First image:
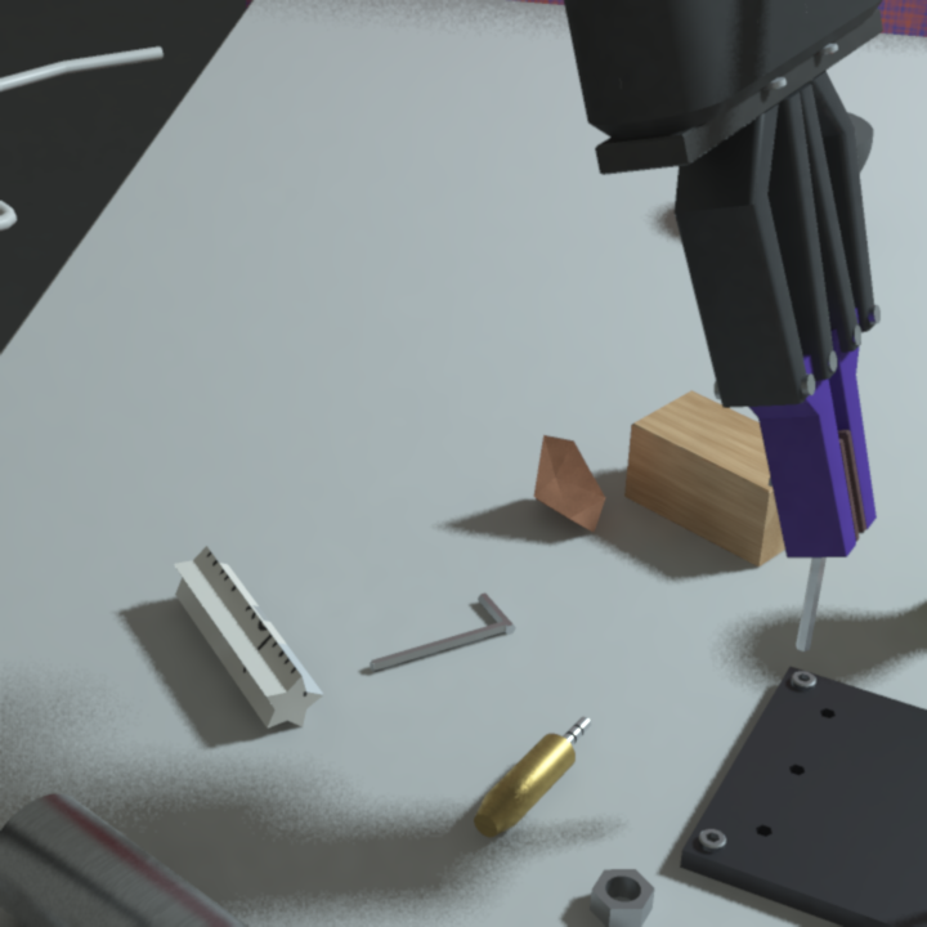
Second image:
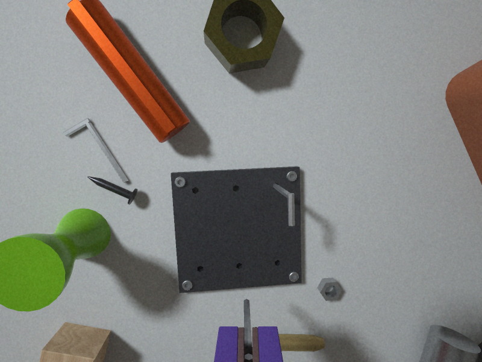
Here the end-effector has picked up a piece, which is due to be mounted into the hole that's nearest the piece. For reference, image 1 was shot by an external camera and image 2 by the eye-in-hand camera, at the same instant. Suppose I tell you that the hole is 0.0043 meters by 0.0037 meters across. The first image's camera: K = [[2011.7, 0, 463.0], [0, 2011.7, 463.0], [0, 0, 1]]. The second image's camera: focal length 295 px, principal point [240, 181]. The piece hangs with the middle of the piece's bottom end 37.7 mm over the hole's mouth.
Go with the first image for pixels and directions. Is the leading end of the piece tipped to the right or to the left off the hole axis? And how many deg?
Left, 1 degree
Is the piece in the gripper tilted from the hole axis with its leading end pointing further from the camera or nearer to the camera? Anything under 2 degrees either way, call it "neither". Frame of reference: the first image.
Nearer
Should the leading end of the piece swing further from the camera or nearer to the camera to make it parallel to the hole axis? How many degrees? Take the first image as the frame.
Further, 5 degrees
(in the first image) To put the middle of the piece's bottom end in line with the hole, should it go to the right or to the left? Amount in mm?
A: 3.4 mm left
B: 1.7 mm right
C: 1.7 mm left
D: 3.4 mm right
D
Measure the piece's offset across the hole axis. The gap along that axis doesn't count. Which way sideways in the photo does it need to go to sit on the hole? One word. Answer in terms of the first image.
right
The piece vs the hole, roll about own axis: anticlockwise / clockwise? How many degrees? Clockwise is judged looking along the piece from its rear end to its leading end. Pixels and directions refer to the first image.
Can't tell exactly from this view: probably between 26 degrees clockwise and 8 degrees anticlockwise. A closer look or another angle would help.
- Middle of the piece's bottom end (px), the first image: [802, 648]
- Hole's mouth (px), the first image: [797, 769]
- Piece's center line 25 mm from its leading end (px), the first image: [818, 559]
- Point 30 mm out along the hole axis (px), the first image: [812, 676]
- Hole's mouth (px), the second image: [239, 265]
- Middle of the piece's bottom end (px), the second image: [246, 301]
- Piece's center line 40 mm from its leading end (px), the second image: [248, 357]
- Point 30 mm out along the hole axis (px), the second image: [243, 288]
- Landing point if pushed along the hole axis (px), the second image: [240, 270]
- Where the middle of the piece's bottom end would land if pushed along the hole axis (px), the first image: [783, 766]
